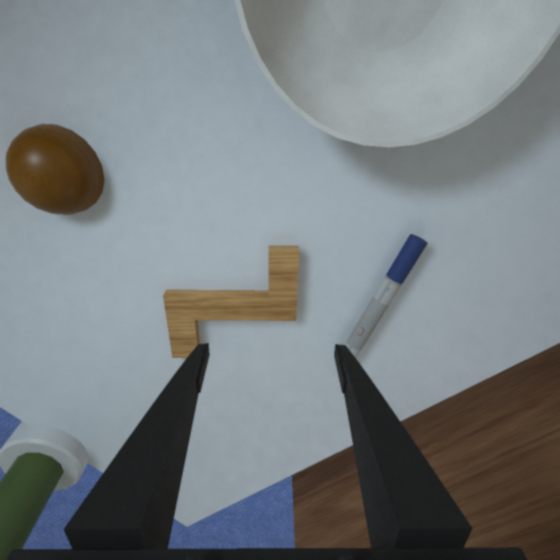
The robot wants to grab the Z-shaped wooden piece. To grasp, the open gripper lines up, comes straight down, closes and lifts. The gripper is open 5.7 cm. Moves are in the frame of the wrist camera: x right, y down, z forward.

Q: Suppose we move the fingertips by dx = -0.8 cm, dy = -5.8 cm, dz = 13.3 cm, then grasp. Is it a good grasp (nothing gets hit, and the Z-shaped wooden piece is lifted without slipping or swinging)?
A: No.

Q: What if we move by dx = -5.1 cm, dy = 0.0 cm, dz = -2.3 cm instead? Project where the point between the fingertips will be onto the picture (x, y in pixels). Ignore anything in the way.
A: (142, 359)

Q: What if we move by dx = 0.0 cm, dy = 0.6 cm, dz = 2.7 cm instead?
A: (273, 350)

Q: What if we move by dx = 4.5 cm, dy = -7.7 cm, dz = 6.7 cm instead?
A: (344, 209)

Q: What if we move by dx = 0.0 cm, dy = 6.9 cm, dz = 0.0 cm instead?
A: (272, 500)
